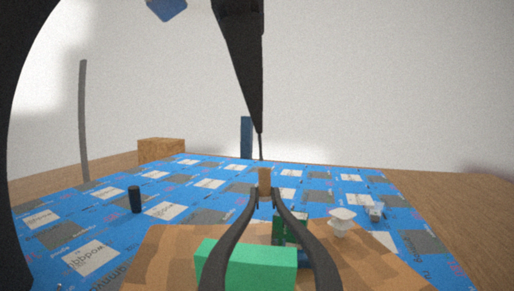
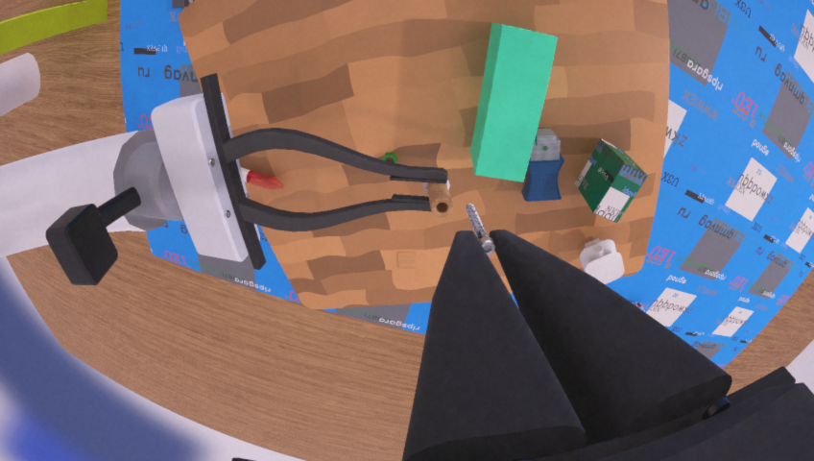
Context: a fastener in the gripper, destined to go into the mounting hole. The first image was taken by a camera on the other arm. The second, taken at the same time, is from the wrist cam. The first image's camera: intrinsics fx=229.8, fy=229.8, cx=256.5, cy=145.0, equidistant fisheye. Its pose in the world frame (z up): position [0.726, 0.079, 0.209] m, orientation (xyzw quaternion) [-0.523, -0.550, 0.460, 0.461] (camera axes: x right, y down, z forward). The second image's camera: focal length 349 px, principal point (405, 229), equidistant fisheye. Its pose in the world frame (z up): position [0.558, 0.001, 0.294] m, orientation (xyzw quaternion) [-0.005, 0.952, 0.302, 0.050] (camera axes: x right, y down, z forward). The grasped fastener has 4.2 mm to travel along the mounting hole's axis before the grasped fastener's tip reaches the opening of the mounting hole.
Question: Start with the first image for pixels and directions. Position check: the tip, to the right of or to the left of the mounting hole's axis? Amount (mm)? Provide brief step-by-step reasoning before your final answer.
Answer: Tip at (261, 161), mounting hole at (264, 168)
Gap along the axis ≈ 4.2 mm
Pushed straight in, it lands at (261, 166)
Its miss has a component of 2.7 px left
Scale that way ≈ 1.27 px/mm
Offset = 2.7 / 1.27 = 2.1 mm
So: Left, 2.1 mm

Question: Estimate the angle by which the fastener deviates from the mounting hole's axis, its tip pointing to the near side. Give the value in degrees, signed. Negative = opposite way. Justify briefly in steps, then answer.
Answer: If it were straight, the fastener would be seen about 84° from end-on
It's seen about 85° from end-on
Its back end leans 85 - 84 = 1° to the far side, so its tip points to the near side
So: 1

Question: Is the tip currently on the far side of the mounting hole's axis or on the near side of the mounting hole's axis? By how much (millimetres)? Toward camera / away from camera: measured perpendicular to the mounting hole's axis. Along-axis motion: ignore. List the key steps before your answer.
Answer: The first image: tip at (261, 161), mounting hole at (264, 168)
The second image: tip at (469, 207), mounting hole at (442, 208)
Let g be the gap along the axis, d the offset away from the first image's camera, and s the offset to the right in the first image
s ≈ -2.1 mm
In the first image it looks 5.6 mm out along the axis: 0.99 g + 0.13 d = 5.6
In the second image it looks 11.5 mm across the axis (right is positive): 0.97 d - 0.23 s = 11.5
Solving: g = 4.2 mm, d = 11.4 mm
So: Far side, 11.4 mm
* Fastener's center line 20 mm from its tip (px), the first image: (259, 136)
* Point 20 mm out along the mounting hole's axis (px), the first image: (263, 141)
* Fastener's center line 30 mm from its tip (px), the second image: (485, 245)
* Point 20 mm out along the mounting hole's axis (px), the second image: (448, 232)
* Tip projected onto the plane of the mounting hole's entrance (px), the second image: (468, 203)

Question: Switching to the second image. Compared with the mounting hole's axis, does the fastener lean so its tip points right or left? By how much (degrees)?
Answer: Left, 1 deg
